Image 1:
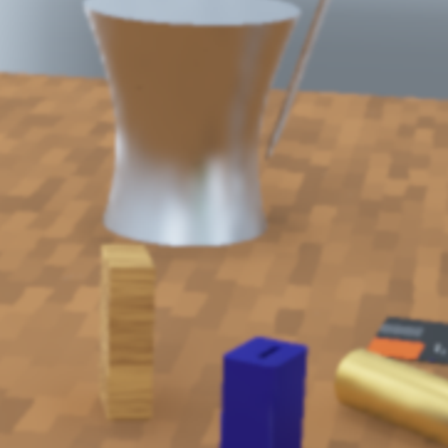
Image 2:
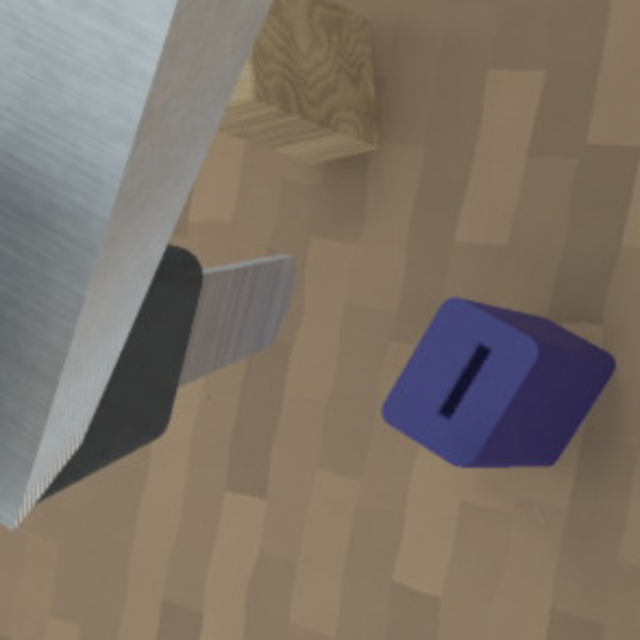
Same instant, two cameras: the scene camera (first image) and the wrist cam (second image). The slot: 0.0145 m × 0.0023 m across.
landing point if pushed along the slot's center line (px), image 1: (257, 341)
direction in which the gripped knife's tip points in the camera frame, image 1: [-0.32, 0.80, 0.52]
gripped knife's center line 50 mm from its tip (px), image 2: (205, 323)
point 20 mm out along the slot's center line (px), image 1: (272, 292)
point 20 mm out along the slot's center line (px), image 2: (419, 376)
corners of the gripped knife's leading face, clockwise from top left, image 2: (290, 282), (294, 283), (287, 311), (283, 309)
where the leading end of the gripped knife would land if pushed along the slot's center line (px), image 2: (447, 326)

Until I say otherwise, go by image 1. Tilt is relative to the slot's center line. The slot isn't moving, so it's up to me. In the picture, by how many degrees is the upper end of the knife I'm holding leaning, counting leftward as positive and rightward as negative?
-17°

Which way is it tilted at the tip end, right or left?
left
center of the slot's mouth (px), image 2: (463, 381)

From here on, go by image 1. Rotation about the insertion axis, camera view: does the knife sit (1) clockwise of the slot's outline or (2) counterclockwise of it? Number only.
2
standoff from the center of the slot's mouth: 62 mm

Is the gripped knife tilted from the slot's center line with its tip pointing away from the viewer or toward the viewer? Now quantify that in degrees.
away, 8°

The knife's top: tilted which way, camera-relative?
Toward the camera.
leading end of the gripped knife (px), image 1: (266, 158)
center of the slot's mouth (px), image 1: (269, 351)
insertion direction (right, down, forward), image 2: [0.66, 0.04, 0.75]
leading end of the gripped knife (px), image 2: (289, 296)

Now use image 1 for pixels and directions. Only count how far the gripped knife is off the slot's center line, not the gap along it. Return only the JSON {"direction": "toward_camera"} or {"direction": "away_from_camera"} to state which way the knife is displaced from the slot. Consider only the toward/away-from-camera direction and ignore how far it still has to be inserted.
{"direction": "away_from_camera"}

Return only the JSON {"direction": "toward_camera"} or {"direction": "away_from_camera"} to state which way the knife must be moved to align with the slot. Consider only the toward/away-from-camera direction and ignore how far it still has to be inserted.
{"direction": "toward_camera"}
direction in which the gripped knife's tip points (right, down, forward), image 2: [0.42, -0.12, 0.90]
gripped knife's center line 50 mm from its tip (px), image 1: (320, 13)

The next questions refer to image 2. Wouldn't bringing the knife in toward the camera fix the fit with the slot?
Yes

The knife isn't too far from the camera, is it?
Yes, it is.
